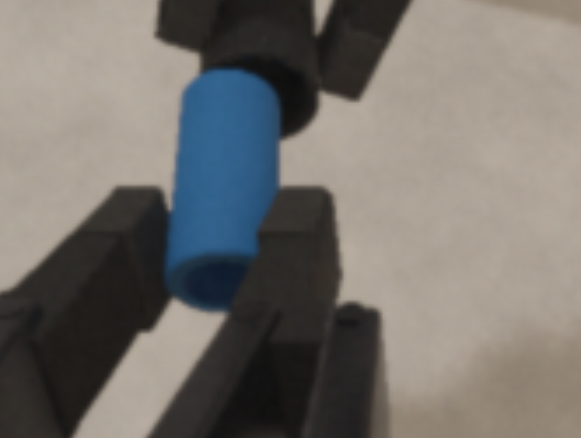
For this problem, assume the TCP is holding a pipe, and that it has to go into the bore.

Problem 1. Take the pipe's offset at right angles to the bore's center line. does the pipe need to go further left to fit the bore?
no
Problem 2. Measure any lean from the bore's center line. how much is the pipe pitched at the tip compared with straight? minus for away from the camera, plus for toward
+3°
